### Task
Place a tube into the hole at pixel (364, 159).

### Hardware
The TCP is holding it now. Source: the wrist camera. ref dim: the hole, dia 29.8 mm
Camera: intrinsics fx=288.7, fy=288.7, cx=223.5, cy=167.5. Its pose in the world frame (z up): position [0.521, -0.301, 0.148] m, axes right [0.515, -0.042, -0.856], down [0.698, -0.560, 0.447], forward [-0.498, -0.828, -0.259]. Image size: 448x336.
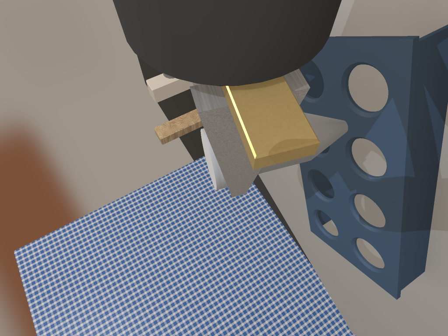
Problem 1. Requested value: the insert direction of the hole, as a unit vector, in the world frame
[0.00, 0.00, -1.00]
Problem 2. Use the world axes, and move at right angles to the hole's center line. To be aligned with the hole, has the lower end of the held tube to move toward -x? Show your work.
Move toward the bottom of the picture ≈ 24.1 mm, along [0.93, -0.37, 0.00]
Move further from the camera ≈ 25.9 mm, along [-0.37, -0.93, 0.00]
x: 24.1 × 0.93 + 25.9 × -0.37 = 12.8 mm
Answer: No
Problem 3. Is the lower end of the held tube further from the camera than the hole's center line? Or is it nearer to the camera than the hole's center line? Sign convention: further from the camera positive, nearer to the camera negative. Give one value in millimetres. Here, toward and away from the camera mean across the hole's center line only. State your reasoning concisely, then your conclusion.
Tip at (344, 126), hole at (364, 159)
Gap along the axis ≈ 19.6 mm
Pushed straight in, it lands at (368, 113)
Its miss has a component of 29.2 px nearer to the camera
Scale that way ≈ 1.12 px/mm
Offset = 29.2 / 1.12 = 26.1 mm
Answer: -26.1
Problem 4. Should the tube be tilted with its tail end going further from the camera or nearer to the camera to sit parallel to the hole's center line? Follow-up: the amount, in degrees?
Nearer, 5°
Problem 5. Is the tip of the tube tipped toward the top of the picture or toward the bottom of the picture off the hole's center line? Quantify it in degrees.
Down, 14°
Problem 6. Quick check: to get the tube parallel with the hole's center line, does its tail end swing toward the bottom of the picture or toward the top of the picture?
Down
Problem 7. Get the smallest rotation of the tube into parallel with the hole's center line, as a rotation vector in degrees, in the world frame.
[1, 15, 0]
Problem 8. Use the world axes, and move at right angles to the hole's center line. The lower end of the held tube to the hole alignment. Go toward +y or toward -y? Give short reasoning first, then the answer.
Move toward the bottom of the picture ≈ 24.1 mm, along [0.93, -0.37, 0.00]
Move further from the camera ≈ 25.9 mm, along [-0.37, -0.93, 0.00]
y: 24.1 × -0.37 + 25.9 × -0.93 = -33.0 mm
Answer: -y
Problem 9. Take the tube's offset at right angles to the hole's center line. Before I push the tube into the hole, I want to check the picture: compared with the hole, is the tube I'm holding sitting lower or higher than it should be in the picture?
higher
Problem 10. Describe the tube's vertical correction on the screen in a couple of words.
Move it down
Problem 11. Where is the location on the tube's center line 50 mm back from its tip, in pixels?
(263, 146)
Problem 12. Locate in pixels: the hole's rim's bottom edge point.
(377, 178)
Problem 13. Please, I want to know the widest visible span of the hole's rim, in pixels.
45 px
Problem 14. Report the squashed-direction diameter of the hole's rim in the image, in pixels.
29 px
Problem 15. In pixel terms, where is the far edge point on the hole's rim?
(352, 165)
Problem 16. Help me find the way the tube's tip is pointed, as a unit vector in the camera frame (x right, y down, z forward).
[0.96, -0.24, 0.13]
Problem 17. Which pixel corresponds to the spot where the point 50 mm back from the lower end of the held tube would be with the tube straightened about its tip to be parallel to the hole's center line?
(275, 164)
